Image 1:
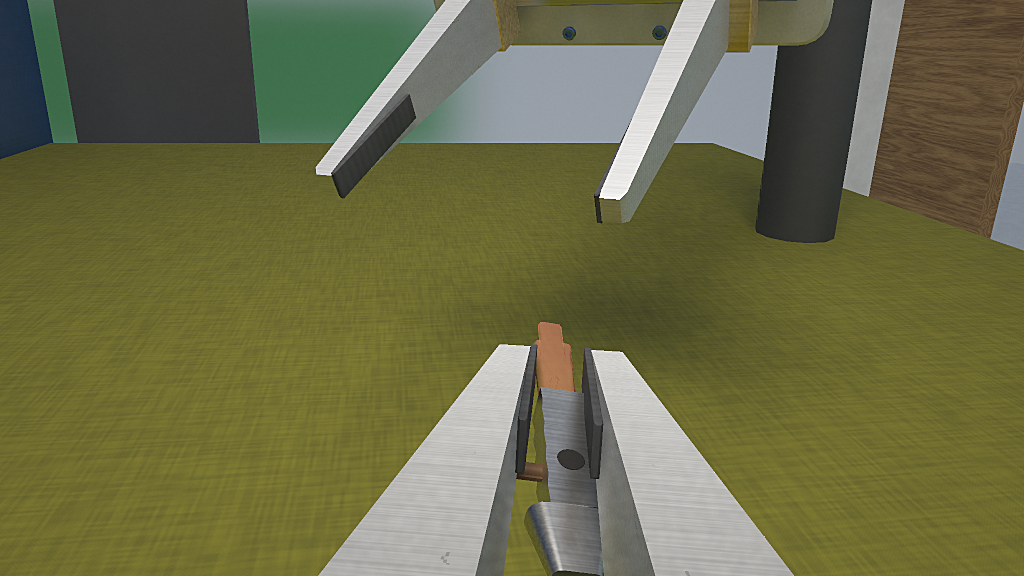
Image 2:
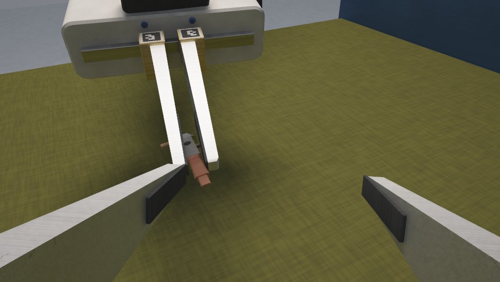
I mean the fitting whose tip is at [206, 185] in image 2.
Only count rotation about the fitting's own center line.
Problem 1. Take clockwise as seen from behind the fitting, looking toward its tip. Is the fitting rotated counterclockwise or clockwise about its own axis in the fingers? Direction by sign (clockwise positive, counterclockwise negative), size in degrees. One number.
+9
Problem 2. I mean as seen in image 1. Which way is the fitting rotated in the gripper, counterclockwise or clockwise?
Clockwise
